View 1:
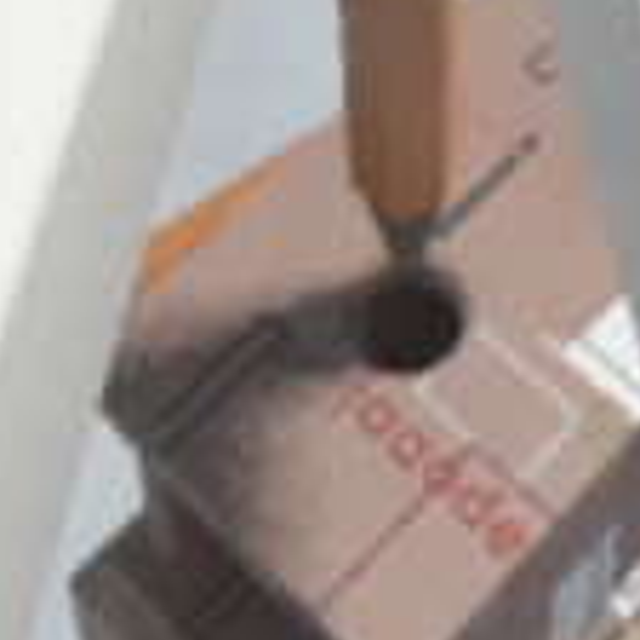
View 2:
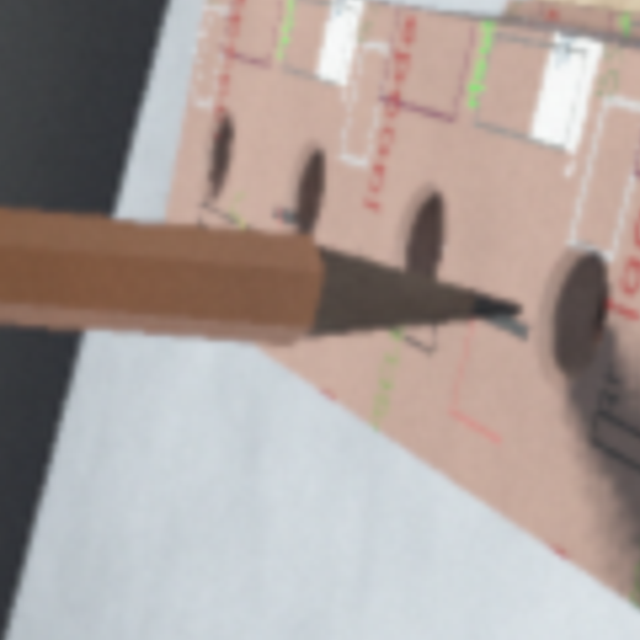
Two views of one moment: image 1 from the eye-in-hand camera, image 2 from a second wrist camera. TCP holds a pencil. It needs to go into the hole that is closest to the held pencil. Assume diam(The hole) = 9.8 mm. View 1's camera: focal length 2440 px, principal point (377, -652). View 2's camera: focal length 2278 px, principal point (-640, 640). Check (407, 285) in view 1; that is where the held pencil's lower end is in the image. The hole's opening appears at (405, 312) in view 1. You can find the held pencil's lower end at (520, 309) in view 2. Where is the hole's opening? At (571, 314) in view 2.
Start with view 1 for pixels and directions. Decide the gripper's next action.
It's lined up and straight, so push it straight in.
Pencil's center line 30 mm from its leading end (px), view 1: (400, 67)
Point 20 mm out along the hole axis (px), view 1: (400, 175)
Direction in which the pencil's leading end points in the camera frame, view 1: [0.03, 0.77, 0.64]
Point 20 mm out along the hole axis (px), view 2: (307, 292)
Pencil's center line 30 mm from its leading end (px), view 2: (127, 276)
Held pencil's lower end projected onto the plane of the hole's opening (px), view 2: (569, 313)
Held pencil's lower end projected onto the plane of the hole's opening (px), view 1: (408, 309)
